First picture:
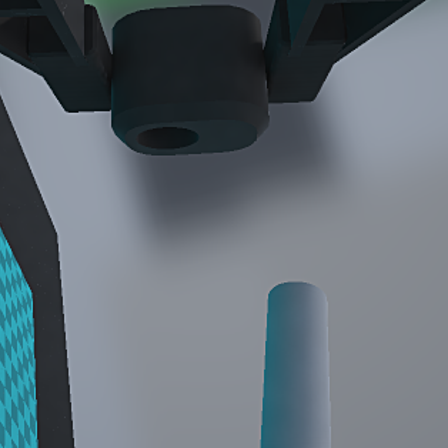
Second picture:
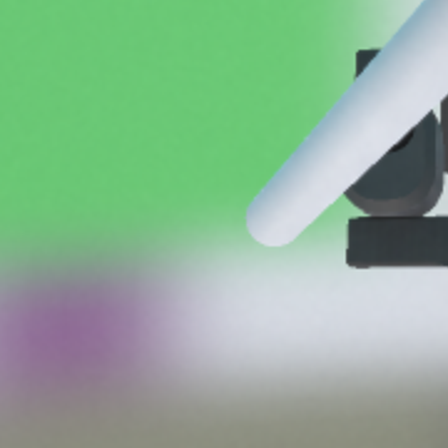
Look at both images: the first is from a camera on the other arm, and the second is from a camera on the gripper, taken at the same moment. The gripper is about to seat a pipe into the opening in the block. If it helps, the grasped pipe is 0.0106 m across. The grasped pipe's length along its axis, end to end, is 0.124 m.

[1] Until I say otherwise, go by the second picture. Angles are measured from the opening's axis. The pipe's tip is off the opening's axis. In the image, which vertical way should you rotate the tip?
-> Up
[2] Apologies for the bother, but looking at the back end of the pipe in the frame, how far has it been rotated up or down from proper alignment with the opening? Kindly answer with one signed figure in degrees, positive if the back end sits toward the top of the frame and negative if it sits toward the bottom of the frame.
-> +9°
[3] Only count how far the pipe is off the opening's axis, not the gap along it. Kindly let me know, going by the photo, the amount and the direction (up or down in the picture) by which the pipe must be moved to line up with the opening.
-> Up, 22 mm
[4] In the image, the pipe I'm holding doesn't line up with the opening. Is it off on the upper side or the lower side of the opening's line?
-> lower
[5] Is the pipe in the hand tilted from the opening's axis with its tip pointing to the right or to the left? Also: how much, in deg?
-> left, 26°
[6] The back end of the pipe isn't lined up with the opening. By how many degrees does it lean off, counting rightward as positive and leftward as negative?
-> +26°
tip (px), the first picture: (297, 298)
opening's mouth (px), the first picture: (167, 138)
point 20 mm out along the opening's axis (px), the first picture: (170, 255)
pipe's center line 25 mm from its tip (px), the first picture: (295, 440)
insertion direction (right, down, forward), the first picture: [-0.05, -0.92, 0.39]
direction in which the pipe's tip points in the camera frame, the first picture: [0.12, -0.64, 0.76]
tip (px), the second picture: (274, 218)
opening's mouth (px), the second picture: (389, 127)
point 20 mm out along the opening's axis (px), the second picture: (375, 108)
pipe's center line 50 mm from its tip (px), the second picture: (355, 133)
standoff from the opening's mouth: 26 mm
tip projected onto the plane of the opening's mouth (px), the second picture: (303, 232)
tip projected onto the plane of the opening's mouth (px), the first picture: (284, 163)
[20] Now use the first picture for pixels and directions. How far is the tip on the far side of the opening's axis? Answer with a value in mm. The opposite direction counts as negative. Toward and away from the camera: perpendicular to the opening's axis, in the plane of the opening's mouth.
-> 18
